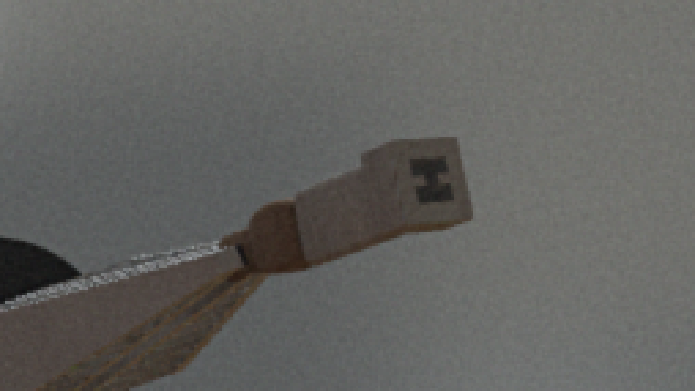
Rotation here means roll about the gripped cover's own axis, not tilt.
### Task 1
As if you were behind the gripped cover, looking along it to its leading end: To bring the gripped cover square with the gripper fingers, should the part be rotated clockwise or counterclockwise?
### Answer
Clockwise

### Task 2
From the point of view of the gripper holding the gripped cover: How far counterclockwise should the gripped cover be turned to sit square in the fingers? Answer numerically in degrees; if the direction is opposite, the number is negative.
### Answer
-11.0

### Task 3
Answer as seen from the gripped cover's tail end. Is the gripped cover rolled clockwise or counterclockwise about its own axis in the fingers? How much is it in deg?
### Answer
Counterclockwise, 11.0 degrees

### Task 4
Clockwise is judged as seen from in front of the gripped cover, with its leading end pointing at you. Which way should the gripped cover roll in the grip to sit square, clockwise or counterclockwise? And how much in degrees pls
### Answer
Counterclockwise, 11.0 degrees
